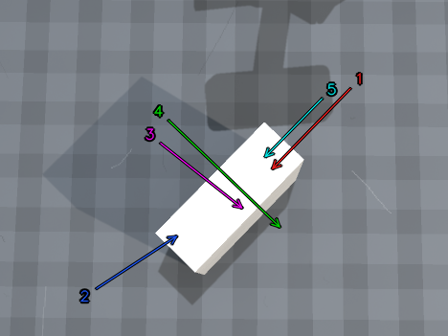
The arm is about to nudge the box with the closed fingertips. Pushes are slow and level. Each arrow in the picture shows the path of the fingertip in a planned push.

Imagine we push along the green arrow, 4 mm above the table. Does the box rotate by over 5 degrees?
Yes
